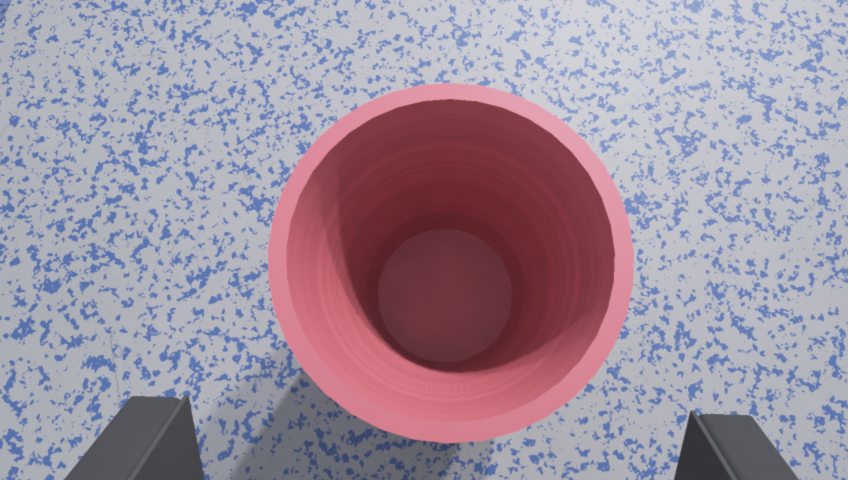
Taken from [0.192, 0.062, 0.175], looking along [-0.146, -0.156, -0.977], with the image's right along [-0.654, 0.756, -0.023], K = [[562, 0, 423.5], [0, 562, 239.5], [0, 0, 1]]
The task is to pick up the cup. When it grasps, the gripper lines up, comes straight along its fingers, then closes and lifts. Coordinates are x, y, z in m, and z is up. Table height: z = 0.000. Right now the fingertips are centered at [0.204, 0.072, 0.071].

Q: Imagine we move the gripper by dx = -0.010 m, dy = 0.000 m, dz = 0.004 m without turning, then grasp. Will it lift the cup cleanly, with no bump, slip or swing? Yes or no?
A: No
